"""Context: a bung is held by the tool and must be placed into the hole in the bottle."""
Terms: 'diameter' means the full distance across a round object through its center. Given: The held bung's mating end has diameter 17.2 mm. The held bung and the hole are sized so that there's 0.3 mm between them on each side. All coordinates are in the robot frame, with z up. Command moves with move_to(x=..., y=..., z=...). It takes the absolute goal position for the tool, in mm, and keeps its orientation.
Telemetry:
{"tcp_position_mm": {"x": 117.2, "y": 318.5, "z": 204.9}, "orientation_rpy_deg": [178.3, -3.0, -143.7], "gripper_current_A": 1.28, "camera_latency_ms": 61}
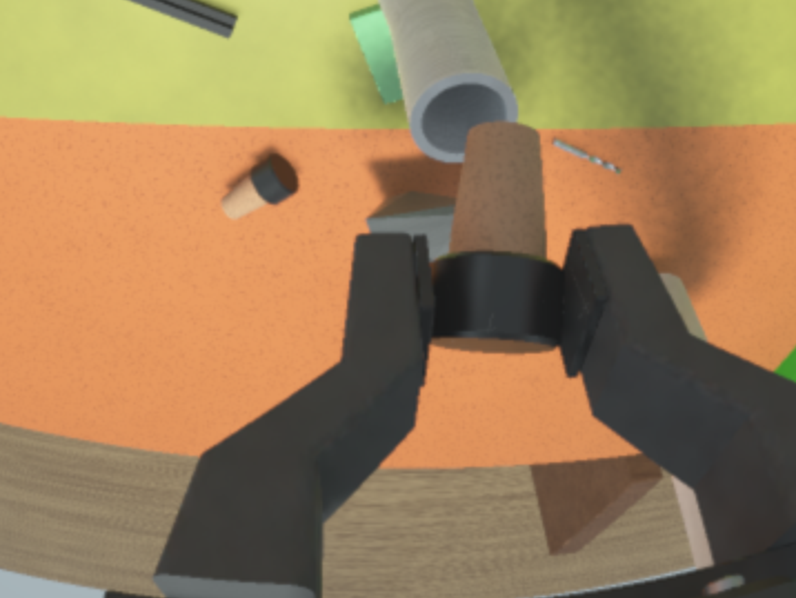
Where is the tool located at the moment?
{"x": 117.2, "y": 318.5, "z": 204.9}
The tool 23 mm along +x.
move_to(x=140.2, y=318.5, z=204.9)
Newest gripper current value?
1.28 A
